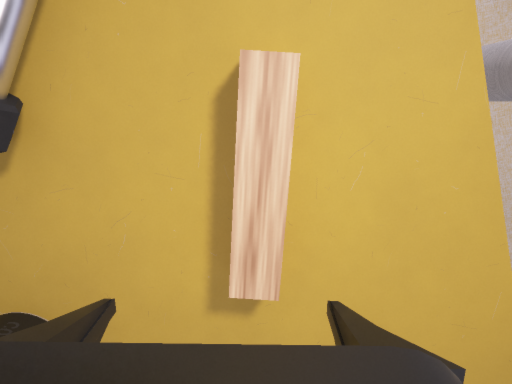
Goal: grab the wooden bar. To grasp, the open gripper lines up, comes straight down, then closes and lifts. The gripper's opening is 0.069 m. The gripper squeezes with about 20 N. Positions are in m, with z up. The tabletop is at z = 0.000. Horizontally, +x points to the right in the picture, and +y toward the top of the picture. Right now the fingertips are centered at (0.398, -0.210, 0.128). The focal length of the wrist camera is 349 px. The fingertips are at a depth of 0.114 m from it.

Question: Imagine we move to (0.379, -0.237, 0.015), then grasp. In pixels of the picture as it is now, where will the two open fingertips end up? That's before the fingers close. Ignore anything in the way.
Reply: (160, 243) and (264, 244)

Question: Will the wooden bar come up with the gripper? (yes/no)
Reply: no

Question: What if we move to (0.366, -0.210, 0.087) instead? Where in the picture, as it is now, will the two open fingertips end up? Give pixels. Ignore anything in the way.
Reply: (80, 251) and (235, 253)

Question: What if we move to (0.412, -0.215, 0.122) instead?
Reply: (163, 307) and (363, 309)

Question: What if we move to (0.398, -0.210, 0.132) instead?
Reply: (110, 312) and (329, 314)

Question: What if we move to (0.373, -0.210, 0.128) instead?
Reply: (38, 304) and (247, 306)

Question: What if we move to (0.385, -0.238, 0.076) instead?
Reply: (137, 296) and (277, 297)

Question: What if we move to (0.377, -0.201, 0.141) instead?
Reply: (21, 301) and (260, 303)
